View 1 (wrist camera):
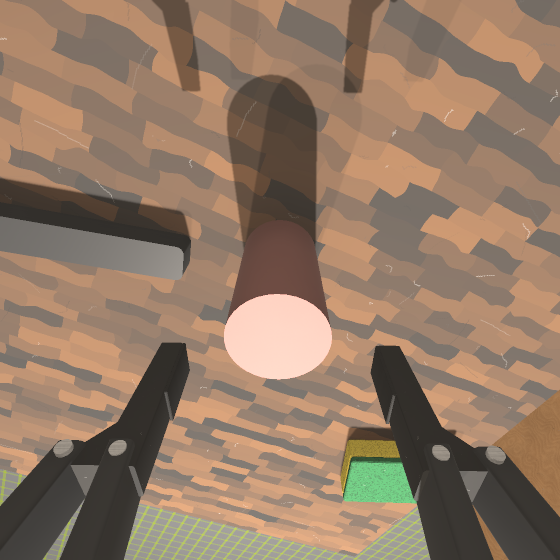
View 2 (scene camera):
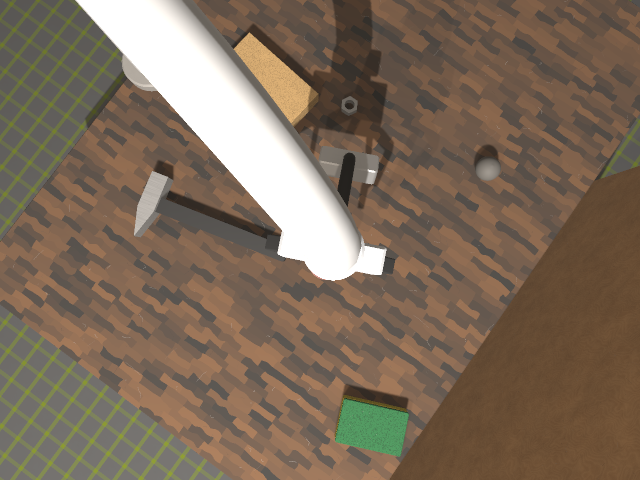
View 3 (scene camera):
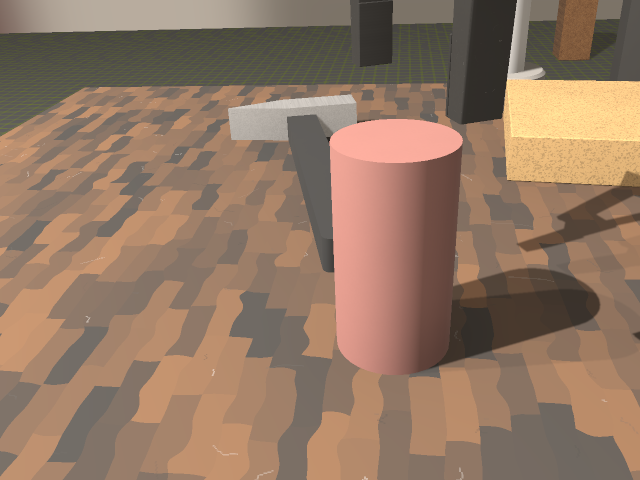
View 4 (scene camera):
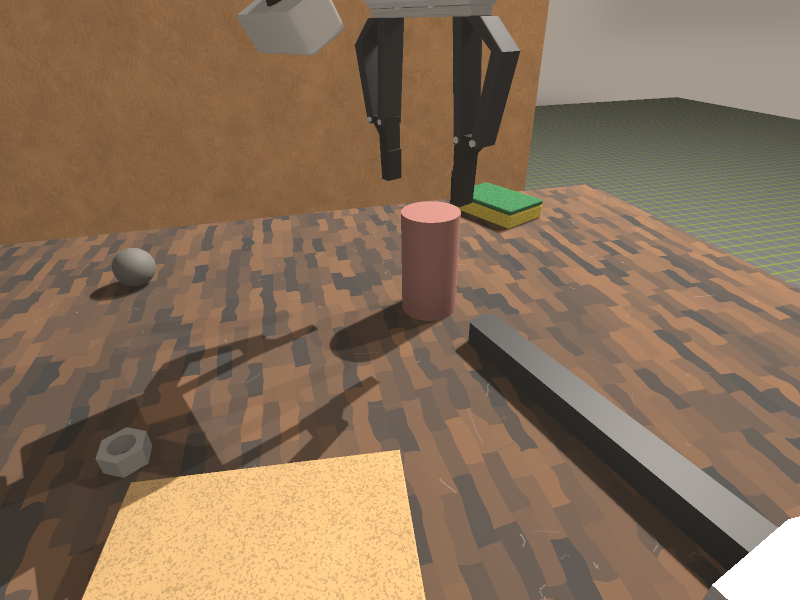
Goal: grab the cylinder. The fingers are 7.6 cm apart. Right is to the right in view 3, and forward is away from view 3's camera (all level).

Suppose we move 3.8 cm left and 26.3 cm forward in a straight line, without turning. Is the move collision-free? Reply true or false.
true
